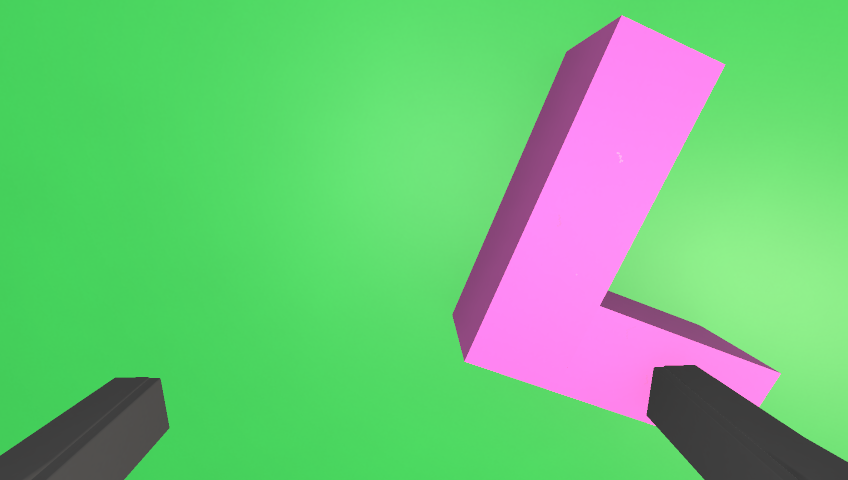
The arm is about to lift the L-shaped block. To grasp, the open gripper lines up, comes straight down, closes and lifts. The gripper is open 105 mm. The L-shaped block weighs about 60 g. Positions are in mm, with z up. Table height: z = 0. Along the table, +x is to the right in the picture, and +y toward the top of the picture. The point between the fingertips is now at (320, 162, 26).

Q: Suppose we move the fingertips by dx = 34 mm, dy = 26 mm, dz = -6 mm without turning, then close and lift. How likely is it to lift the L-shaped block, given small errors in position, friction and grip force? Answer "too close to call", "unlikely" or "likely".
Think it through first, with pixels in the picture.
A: Open fingertips: (327, 277) and (797, 271)
Their height above the table: 21 mm
Way in: clear.
The fingers overlap it by 4 mm from their tips.
Width at the pads: 27 mm
Once gripped, the pads press on it about 10° from head-on.
Weight: about 60 g
Center of mass: (592, 272), 14 mm horizontally from the middle of where it's gripped
The pads can hold that.
Answer: likely
